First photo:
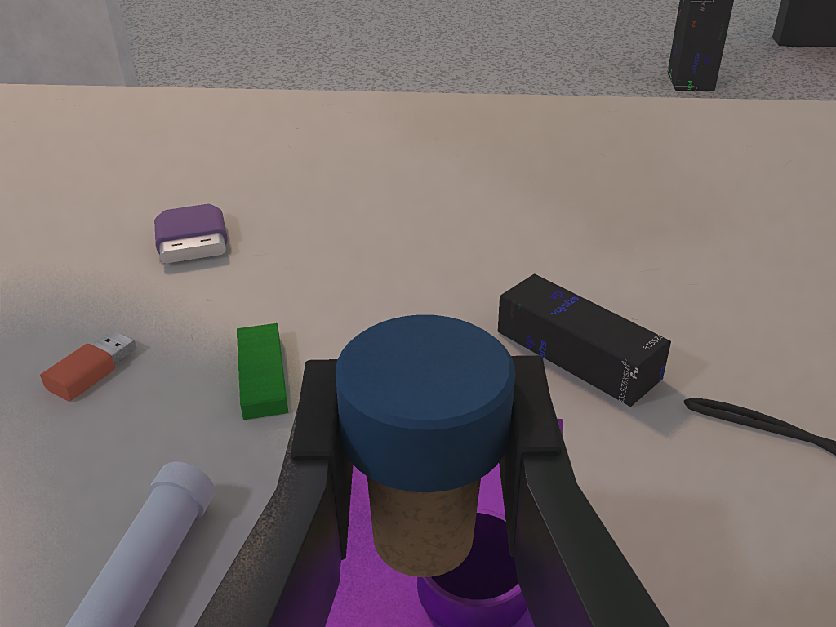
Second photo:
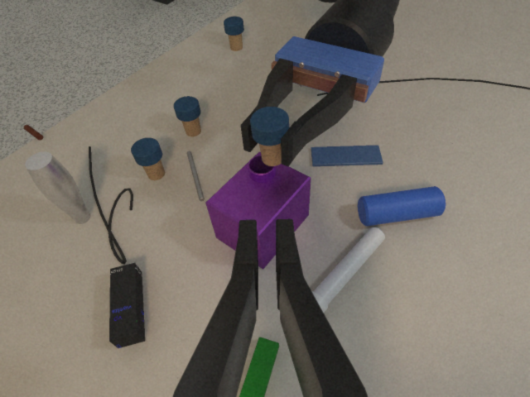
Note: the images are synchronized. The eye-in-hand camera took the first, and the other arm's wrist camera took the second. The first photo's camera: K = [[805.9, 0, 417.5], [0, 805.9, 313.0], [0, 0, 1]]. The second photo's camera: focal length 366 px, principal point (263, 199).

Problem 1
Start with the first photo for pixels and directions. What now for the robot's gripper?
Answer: Shift the grasped plug 10.2 mm to the right and 3.5 mm away from the viewer. Then guide it straight in.
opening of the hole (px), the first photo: (475, 553)
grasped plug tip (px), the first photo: (423, 535)
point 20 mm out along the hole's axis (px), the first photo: (478, 485)
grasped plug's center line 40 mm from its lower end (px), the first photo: (425, 370)
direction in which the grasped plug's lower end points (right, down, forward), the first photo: [-0.01, 0.82, 0.57]
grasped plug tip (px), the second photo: (273, 157)
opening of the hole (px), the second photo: (261, 164)
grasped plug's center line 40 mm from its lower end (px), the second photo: (269, 119)
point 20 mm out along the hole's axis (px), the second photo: (259, 147)
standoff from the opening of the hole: 9.9 mm
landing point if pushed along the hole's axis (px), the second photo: (273, 166)
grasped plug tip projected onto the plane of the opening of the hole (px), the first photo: (423, 567)
